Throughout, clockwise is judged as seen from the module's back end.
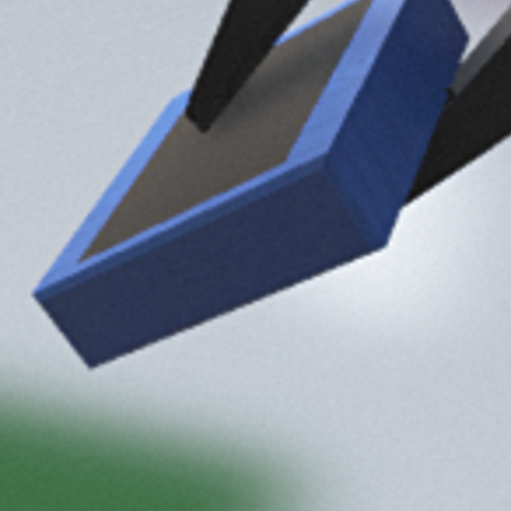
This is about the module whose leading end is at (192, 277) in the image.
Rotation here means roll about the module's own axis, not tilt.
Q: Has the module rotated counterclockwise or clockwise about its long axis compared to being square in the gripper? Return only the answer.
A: counterclockwise

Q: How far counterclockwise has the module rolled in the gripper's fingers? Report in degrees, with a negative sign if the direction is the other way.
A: 18.9
